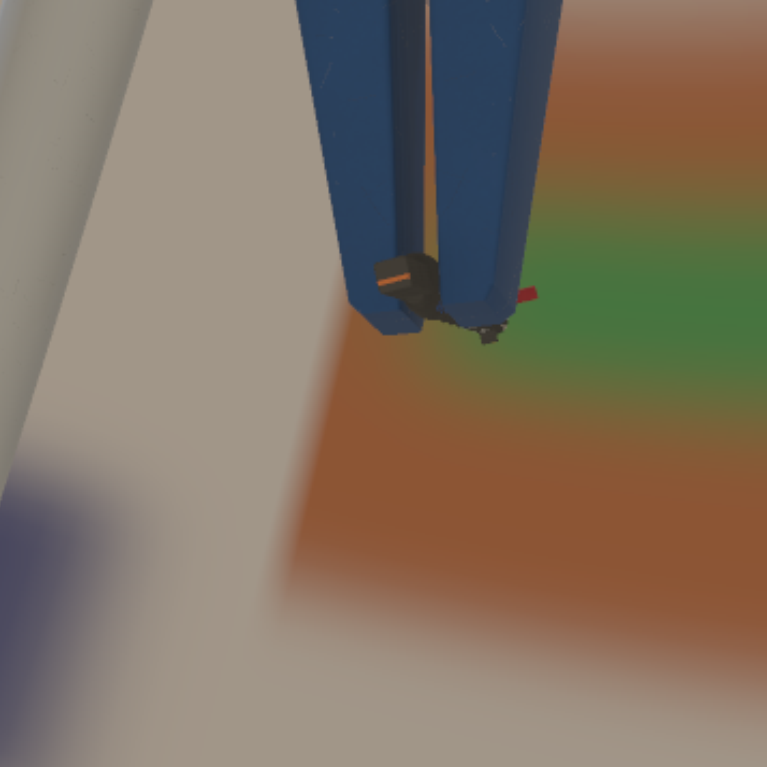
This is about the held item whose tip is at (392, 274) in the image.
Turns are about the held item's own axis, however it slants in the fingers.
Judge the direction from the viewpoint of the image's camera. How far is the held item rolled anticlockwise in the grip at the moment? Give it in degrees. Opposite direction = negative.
8
